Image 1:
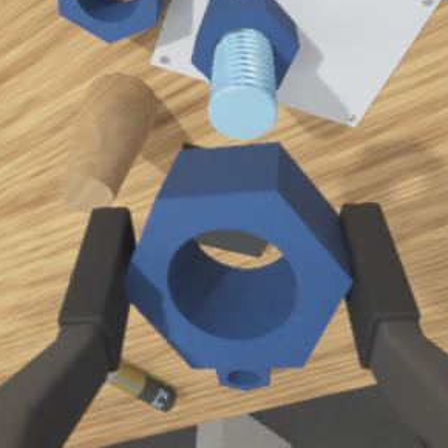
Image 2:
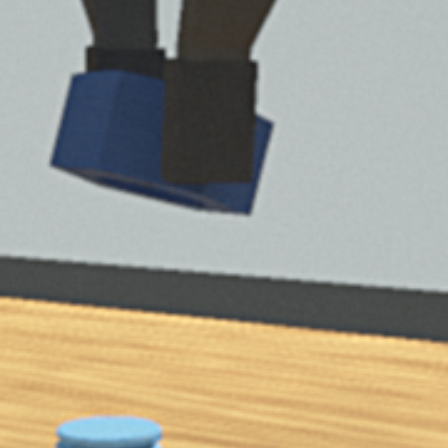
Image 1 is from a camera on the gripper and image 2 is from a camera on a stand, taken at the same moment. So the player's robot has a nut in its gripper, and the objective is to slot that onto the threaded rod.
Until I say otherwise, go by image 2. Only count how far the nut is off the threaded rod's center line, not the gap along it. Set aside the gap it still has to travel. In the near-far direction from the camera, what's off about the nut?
It's too far from the camera.
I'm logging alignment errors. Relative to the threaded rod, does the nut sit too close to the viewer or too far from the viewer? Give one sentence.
It sits too far from the viewer.
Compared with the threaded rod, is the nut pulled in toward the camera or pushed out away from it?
Pushed out
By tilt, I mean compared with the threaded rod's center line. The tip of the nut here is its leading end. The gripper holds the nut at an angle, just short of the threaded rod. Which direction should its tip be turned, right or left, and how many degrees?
Right, 15 degrees
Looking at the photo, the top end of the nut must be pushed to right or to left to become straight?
left
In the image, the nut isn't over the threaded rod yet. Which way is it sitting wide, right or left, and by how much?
Right, 9.8 mm
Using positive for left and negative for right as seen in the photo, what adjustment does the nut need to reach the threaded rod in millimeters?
+9.8 mm
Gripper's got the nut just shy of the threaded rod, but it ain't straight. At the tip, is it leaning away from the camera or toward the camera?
Toward
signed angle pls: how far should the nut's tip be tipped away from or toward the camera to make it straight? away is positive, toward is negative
+10°
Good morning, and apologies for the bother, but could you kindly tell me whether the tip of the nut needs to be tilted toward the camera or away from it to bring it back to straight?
Away
